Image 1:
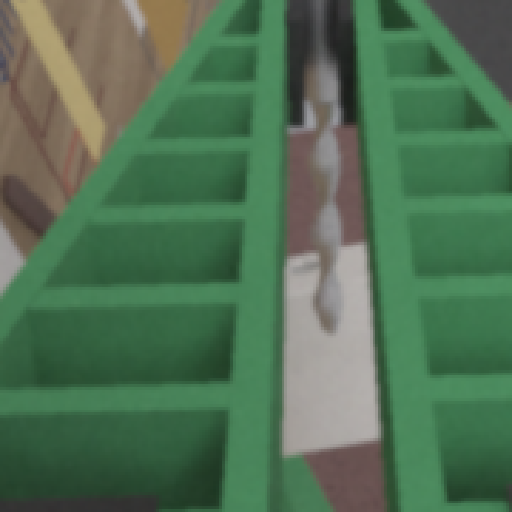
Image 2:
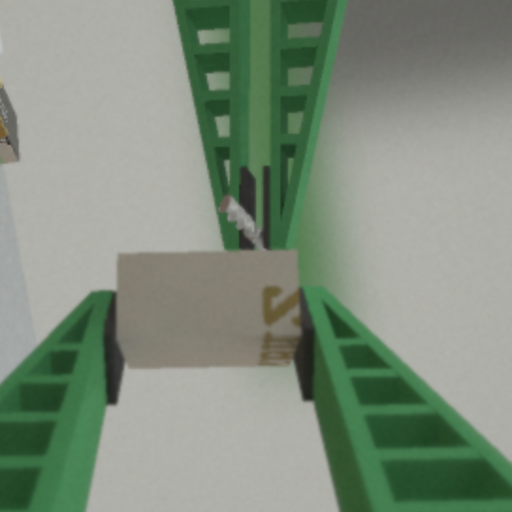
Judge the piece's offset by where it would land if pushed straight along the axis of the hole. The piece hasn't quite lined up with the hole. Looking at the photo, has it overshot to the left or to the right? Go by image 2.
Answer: It has overshot to the right.
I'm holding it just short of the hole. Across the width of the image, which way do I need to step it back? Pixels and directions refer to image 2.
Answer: To the left.
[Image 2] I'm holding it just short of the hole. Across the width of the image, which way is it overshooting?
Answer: To the right.
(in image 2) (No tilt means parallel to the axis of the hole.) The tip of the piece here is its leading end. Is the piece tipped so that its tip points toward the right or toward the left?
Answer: Its tip points toward the left.
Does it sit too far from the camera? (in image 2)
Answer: Yes.
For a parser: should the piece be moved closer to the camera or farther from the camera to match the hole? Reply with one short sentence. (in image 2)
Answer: It should be moved closer to the camera.
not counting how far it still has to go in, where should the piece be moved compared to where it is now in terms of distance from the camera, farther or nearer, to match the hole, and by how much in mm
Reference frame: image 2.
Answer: nearer, 31.8 mm
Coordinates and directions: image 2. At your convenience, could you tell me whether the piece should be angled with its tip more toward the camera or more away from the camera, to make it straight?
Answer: Away
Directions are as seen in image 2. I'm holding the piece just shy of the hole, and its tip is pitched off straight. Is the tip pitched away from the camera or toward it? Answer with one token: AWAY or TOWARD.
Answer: TOWARD
